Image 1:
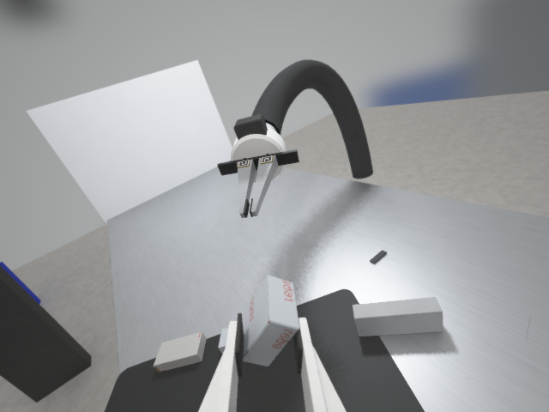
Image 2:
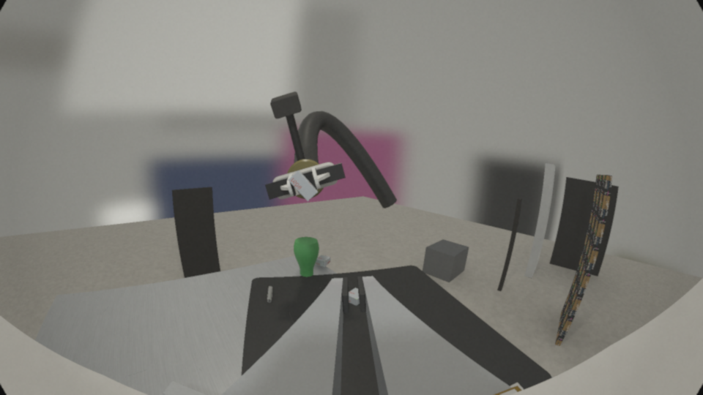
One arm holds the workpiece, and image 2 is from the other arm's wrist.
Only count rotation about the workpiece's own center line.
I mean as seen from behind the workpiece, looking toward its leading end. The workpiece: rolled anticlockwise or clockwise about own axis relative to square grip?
Clockwise
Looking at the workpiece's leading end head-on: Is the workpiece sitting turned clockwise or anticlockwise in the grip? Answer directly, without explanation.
Anticlockwise
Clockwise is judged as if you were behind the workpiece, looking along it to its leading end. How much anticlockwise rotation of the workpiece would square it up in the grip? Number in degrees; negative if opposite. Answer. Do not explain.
26.6
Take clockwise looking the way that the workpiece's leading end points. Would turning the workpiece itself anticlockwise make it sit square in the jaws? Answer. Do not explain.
Yes
